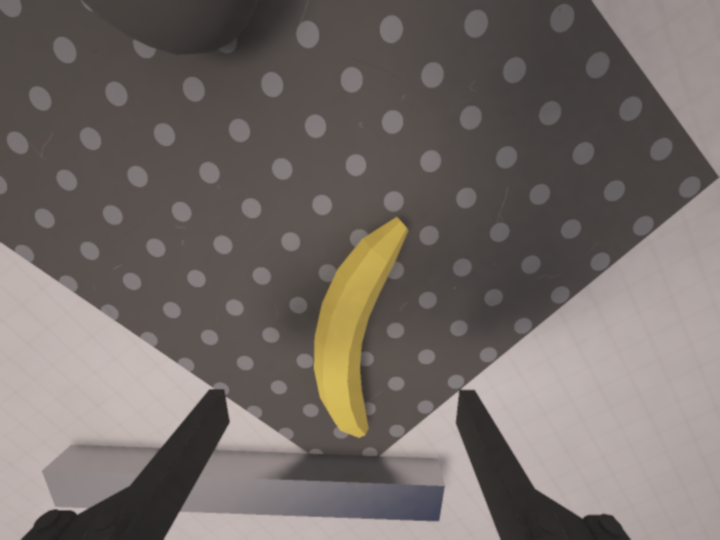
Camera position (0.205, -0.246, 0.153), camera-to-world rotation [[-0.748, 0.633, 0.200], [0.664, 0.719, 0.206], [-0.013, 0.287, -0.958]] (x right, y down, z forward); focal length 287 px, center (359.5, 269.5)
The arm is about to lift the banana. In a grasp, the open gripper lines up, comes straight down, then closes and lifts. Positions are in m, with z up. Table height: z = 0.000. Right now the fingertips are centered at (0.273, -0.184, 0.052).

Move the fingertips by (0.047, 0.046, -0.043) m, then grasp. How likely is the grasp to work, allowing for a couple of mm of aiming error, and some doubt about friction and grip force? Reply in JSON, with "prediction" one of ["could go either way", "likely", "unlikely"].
{"prediction": "unlikely"}

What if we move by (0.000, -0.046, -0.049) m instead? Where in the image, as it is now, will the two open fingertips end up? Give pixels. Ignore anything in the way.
(204, 291) and (380, 290)
